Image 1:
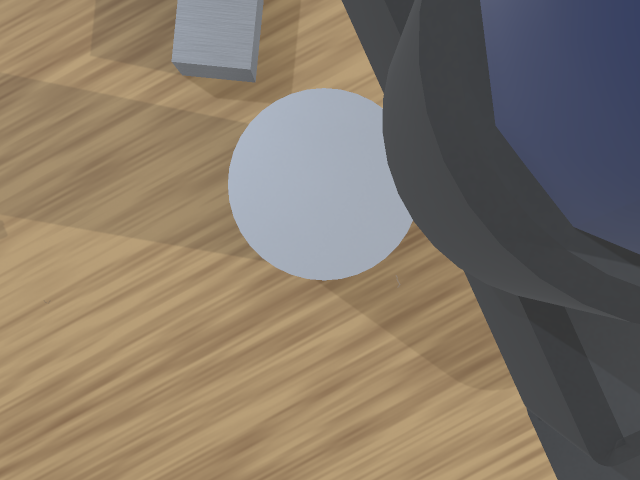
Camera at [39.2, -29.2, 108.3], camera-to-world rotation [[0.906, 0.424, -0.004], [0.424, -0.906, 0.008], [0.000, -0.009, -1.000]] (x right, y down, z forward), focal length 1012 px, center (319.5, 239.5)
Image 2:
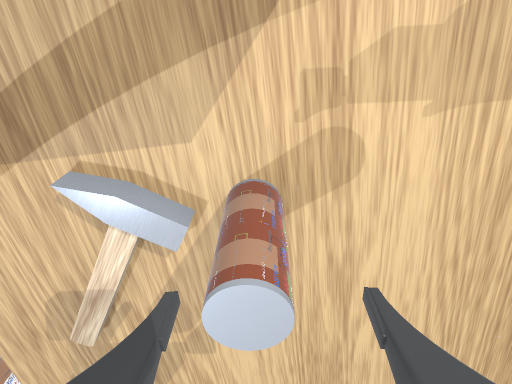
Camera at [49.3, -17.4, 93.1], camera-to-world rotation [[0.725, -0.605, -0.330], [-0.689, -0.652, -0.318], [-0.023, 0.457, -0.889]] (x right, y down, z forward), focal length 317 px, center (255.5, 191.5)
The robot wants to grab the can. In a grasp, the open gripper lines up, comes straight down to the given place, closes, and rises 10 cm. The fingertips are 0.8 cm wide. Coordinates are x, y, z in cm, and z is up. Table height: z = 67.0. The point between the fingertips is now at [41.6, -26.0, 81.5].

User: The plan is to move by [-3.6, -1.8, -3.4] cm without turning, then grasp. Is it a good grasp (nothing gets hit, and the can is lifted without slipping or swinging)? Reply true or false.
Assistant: true
